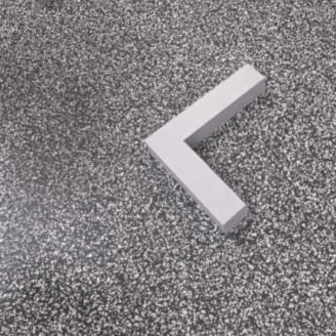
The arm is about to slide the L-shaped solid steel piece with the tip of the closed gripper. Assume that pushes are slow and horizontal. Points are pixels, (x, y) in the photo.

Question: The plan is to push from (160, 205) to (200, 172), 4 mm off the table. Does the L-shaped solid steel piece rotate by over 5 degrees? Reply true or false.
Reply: true

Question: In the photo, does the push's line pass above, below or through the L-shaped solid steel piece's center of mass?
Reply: Below it

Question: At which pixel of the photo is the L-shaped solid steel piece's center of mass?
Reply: (206, 141)

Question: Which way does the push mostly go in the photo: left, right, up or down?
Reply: right
